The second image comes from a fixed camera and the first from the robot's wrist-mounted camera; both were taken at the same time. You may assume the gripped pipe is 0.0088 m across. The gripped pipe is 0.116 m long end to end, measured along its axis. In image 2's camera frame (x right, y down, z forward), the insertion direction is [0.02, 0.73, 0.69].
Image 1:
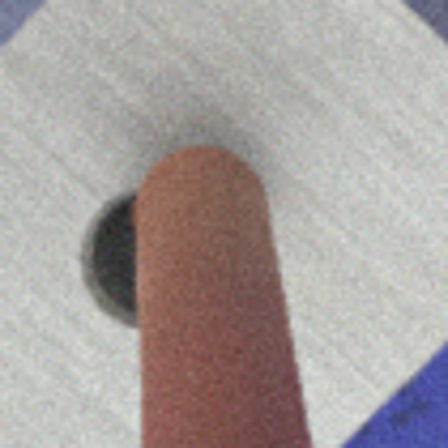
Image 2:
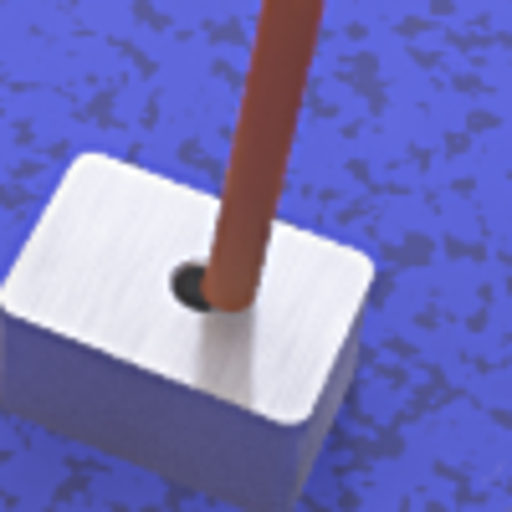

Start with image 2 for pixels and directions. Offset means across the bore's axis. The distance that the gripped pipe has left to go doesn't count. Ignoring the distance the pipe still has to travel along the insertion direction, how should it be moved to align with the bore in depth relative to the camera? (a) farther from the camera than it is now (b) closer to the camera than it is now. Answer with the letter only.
a

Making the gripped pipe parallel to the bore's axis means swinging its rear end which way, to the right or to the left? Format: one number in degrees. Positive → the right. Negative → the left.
-3

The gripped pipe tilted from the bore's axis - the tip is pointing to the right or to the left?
left

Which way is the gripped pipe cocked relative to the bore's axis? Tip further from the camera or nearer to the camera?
nearer

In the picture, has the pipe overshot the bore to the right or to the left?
It has overshot to the right.
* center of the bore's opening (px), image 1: (159, 258)
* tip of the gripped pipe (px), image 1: (201, 210)
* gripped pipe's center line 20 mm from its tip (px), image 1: (210, 296)
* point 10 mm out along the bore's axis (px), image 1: (161, 310)
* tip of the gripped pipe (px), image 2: (230, 290)
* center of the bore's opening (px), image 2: (201, 285)
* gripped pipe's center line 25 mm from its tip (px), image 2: (252, 188)
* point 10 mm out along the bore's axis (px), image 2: (206, 246)
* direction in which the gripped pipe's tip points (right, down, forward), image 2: [-0.04, 0.74, 0.67]
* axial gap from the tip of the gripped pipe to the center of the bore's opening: 0.9 mm
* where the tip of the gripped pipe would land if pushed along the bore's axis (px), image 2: (229, 293)
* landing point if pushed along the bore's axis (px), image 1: (201, 206)
